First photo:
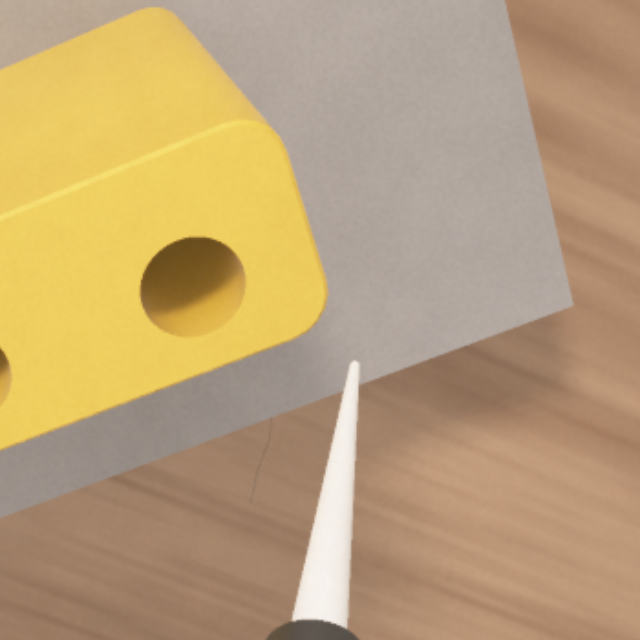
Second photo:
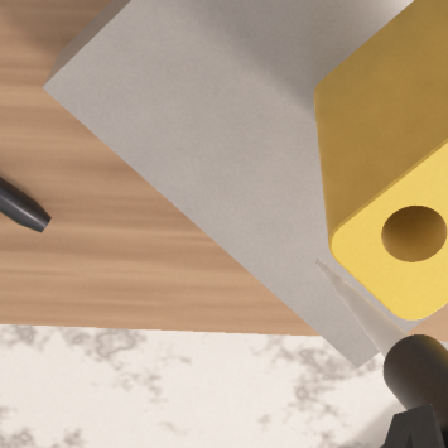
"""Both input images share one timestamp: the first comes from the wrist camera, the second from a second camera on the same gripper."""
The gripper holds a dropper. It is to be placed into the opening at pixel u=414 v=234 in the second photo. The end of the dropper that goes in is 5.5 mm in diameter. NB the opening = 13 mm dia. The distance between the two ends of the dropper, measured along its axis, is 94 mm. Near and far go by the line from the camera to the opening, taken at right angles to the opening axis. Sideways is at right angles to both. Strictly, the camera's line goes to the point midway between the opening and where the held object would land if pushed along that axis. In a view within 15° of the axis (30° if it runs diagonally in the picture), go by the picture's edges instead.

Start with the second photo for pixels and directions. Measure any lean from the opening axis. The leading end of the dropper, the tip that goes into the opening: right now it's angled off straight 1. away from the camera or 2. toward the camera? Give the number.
1
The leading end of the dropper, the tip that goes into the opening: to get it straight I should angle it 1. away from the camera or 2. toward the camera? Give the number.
2
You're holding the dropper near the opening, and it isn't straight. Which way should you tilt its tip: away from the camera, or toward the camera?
toward
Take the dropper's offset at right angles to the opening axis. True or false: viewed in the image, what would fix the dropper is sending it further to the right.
True
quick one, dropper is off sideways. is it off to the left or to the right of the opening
to the left
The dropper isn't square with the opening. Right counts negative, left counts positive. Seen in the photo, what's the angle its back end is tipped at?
-15°
